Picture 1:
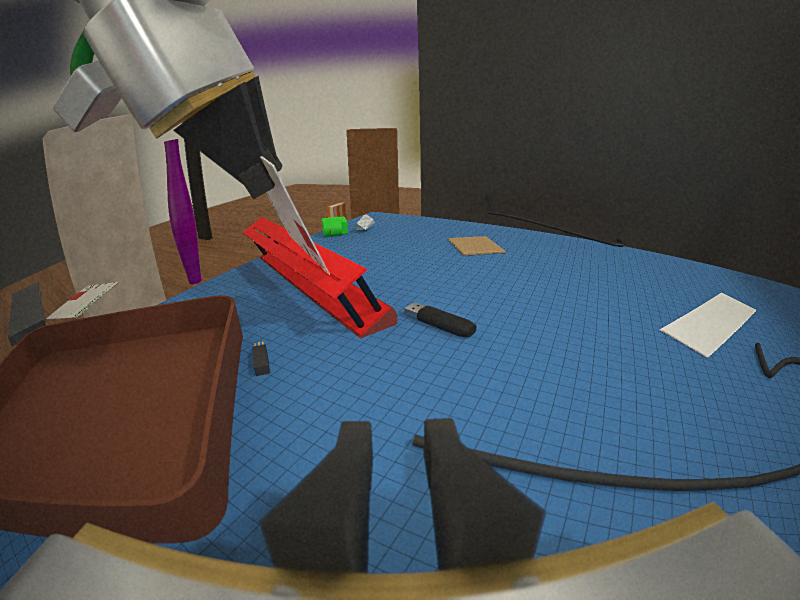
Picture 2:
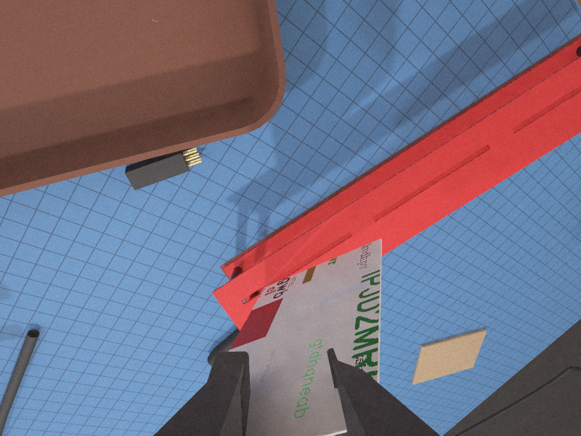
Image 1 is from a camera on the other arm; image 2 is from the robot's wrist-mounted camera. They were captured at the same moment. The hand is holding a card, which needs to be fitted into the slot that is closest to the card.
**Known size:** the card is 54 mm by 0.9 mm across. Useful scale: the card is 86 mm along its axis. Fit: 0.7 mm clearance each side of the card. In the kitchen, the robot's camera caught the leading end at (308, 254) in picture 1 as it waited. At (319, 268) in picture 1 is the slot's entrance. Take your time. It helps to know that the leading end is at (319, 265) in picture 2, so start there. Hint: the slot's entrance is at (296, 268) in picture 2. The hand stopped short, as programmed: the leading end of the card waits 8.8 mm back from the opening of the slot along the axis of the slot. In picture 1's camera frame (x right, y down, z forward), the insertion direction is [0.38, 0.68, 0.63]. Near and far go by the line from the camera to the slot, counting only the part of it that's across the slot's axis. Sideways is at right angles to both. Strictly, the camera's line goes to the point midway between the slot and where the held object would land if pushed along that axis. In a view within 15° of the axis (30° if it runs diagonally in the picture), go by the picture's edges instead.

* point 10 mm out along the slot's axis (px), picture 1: (312, 257)
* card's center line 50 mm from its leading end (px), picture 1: (278, 199)
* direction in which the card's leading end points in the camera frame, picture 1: [0.18, 0.55, 0.82]
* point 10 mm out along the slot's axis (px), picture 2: (297, 276)
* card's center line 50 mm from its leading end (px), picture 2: (293, 342)
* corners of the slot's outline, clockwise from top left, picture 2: (241, 300), (349, 231), (352, 236), (244, 304)
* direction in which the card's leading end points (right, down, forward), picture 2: [0.22, -0.34, 0.92]
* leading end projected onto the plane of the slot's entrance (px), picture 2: (317, 258)
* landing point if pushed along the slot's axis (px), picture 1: (315, 263)
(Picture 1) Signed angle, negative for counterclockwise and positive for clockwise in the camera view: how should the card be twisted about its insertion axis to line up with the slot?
-3.8°
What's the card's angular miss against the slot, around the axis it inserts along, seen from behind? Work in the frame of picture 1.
3.8 degrees clockwise
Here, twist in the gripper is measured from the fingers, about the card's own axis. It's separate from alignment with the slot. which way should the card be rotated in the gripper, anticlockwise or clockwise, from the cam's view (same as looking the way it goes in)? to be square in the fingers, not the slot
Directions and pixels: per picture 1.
clockwise
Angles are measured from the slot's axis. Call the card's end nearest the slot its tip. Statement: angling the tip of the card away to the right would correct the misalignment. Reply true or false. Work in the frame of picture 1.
true
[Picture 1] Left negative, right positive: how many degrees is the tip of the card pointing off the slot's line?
-3.8°
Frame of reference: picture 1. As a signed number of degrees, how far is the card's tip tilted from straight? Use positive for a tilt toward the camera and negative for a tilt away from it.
-16.9°
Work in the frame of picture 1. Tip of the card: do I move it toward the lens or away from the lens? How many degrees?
Toward the lens, 16.9°
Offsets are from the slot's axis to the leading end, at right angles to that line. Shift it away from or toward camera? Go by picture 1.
Toward
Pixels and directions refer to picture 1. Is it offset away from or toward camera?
Away
